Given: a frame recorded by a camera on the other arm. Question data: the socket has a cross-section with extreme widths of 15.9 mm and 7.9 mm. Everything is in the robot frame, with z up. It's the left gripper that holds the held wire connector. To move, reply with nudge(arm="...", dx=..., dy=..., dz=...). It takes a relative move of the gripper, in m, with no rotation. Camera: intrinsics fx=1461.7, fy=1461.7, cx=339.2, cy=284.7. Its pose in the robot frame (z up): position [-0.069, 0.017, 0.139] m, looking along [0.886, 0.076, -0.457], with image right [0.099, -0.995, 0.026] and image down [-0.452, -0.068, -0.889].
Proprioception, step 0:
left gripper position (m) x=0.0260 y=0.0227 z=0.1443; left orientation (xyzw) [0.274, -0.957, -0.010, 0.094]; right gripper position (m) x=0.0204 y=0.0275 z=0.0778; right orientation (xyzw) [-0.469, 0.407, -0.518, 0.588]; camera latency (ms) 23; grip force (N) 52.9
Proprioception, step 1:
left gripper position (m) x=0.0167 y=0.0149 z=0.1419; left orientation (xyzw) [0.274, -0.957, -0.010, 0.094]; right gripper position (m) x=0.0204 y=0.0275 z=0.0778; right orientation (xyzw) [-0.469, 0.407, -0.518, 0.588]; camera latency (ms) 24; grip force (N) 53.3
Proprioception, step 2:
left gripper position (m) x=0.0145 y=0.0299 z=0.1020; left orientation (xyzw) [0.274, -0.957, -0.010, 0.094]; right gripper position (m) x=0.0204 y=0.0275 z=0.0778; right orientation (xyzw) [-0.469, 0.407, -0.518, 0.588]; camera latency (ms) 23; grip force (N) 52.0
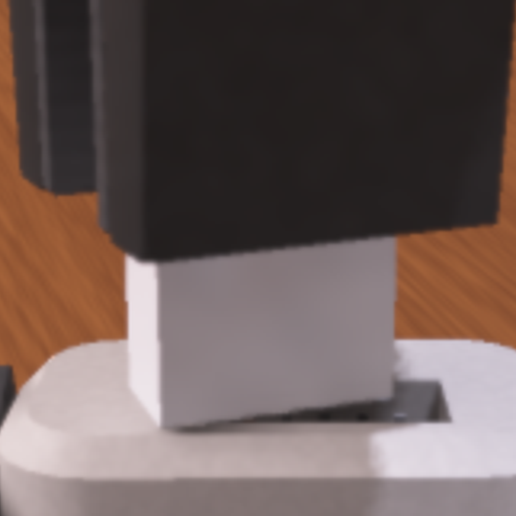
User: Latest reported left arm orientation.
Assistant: [0.274, -0.957, -0.010, 0.094]
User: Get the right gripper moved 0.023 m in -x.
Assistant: nudge(arm="right", dx=-0.0230, dy=0.0000, dz=0.0000)
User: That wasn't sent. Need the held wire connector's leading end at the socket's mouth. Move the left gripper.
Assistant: nudge(arm="left", dx=0.0005, dy=-0.0042, dz=-0.0003)
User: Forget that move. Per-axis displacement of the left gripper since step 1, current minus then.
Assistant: x=-0.0022 y=0.0150 z=-0.0399
